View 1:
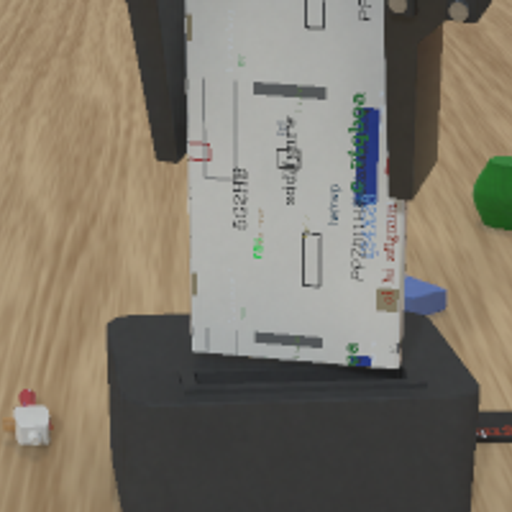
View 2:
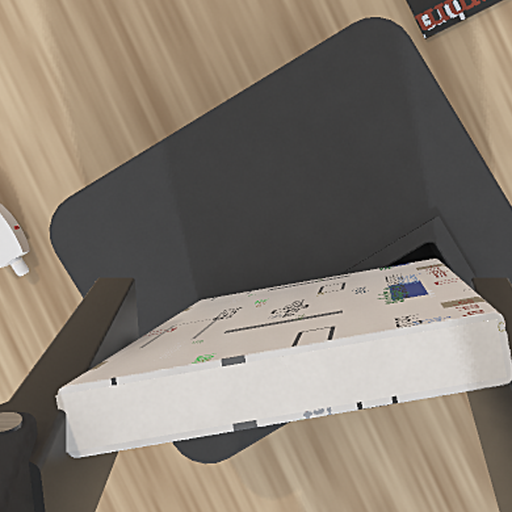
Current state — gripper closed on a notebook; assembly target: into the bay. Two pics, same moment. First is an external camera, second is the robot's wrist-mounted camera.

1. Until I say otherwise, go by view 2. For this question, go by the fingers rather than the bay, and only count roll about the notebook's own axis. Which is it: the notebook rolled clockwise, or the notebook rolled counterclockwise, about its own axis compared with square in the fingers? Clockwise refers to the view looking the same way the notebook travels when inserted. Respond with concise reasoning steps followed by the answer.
Across its tip, its midline runs from (199, 320) to (443, 277)
Square in the fingers, that would run from (197, 298) to (445, 299)
So it's rolled about 10° counterclockwise
So: counterclockwise

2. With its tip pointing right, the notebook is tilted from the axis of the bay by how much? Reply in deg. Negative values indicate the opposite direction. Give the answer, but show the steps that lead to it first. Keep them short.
Tip at (321, 299)
50 mm back along its center line: (307, 328)
If it were straight, that would be at (314, 337)
The difference has a component of 6.3 px left
At about 5.4 px/mm, that's 6.3 / 5.4 = 1.2 mm
Its back end leans asin(1.2 / 50) = 1° that way, so its tip points right
So: +1

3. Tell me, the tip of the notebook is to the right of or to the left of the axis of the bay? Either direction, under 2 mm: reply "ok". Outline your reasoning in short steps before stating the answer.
Tip at (321, 299), bay at (337, 320)
Gap along the axis ≈ 3.2 mm
Pushed straight in, it lands at (321, 297)
Its miss has a component of 16.1 px left
Scale that way ≈ 4.12 px/mm
Offset = 16.1 / 4.12 = 3.9 mm
So: left

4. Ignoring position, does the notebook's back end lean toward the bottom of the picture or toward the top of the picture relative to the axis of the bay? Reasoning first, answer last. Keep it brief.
Tip at (321, 299)
50 mm back along its center line: (307, 328)
If it were straight, that would be at (314, 337)
The difference has a component of 8.1 px toward the top of the picture
At about 5.37 px/mm, that's 8.1 / 5.37 = 1.5 mm
Its back end leans asin(1.5 / 50) = 2° that way, so its tip points toward the bottom of the picture
So: up

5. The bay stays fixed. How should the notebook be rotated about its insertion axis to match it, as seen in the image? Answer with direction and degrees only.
counterclockwise 21 degrees

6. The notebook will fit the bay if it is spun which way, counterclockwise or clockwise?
counterclockwise

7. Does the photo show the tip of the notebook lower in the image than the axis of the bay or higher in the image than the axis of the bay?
higher

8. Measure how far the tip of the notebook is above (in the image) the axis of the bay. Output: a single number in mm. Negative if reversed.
+5.8

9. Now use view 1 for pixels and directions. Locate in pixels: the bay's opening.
(302, 374)

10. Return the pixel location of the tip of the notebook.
(297, 355)

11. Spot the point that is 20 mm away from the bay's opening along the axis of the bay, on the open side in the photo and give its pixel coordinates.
(304, 305)

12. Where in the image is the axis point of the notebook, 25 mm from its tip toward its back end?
(298, 268)

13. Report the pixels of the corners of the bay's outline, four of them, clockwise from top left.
(193, 371), (401, 365), (409, 378), (198, 384)

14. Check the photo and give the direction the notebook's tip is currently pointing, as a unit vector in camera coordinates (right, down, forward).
[-0.06, 0.89, 0.46]

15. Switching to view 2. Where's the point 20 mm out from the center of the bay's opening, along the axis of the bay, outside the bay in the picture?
(336, 335)

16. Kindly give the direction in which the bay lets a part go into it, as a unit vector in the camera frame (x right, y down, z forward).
[0.01, -0.04, 1.00]

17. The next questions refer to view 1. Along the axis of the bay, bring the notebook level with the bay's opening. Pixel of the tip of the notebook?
(296, 366)
